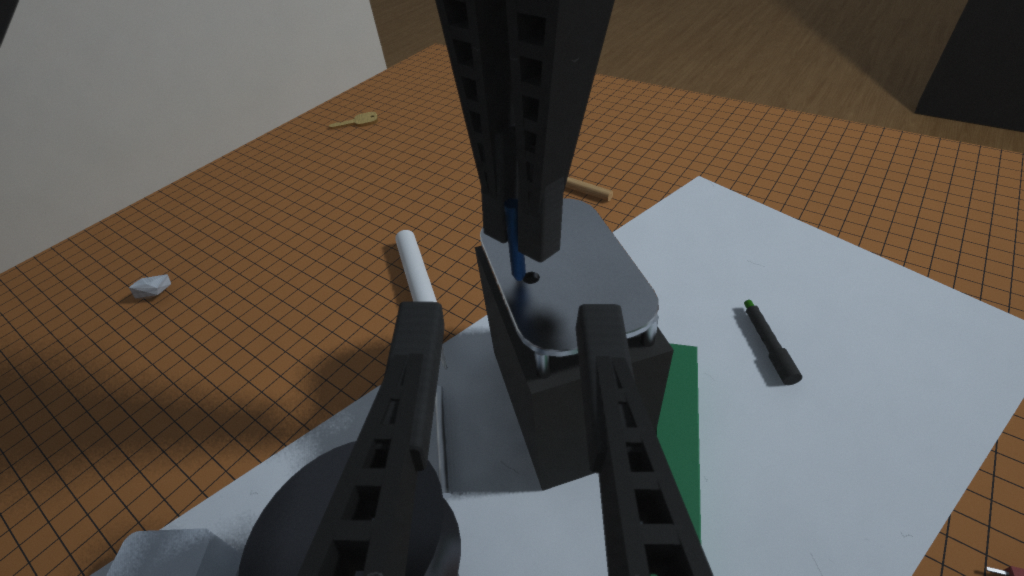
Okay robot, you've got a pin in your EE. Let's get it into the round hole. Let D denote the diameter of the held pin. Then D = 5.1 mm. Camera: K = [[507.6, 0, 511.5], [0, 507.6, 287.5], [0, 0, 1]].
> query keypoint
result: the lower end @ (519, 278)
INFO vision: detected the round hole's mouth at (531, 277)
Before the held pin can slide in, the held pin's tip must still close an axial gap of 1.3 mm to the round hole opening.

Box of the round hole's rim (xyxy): [522, 271, 539, 283]
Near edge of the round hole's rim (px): (531, 283)
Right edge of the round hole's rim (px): (539, 276)
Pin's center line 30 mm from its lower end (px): (513, 212)
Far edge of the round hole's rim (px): (530, 271)
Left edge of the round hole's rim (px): (522, 278)
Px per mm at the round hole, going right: 2.8
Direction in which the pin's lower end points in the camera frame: [0.07, 0.67, 0.74]
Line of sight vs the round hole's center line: 46°
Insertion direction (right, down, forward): [0.09, 0.70, 0.70]
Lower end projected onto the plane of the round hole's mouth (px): (519, 280)
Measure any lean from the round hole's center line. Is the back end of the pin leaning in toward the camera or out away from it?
toward
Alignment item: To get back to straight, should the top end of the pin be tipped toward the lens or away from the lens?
The top end should be tipped 3° away from the lens.
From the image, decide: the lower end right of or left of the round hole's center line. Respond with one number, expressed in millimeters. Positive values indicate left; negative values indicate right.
4.2
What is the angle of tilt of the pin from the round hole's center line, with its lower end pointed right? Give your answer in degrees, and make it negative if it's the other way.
-1
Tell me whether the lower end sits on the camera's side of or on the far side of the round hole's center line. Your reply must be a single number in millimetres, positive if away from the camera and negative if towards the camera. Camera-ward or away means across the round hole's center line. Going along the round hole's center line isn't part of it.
-1.0
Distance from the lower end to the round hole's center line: 4.3 mm
